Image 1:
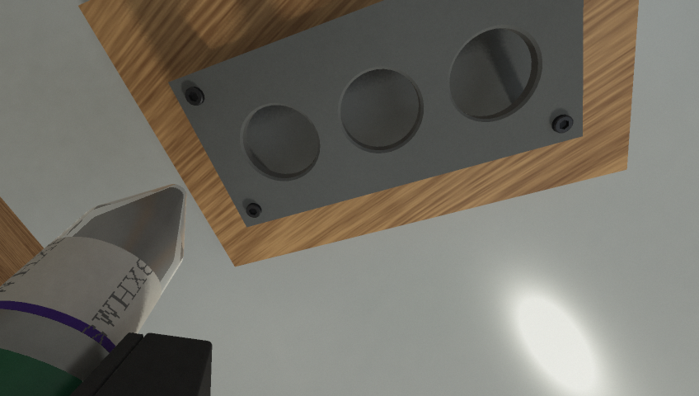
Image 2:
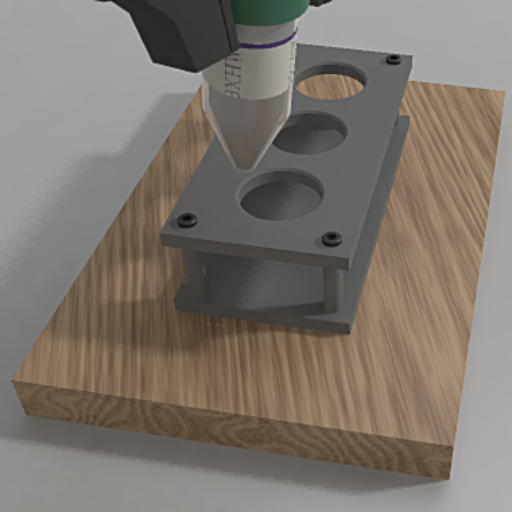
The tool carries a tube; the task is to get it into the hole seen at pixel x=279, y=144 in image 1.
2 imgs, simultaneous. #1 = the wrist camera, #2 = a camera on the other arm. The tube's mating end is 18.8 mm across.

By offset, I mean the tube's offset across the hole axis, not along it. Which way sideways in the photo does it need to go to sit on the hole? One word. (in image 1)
right
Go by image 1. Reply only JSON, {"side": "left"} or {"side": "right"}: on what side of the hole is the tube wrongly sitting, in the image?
{"side": "left"}
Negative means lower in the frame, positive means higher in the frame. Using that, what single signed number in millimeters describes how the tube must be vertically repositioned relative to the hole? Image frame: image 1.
+5.0 mm
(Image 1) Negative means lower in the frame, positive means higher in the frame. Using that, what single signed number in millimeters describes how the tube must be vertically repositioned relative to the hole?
+5.0 mm
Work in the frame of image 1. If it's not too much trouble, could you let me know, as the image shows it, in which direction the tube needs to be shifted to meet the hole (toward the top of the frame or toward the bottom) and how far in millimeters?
Toward the top of the frame, 5.0 mm
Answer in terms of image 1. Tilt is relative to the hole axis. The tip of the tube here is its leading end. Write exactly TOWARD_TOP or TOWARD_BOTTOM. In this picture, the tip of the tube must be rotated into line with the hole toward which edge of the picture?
TOWARD_BOTTOM
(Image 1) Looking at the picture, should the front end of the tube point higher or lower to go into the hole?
lower
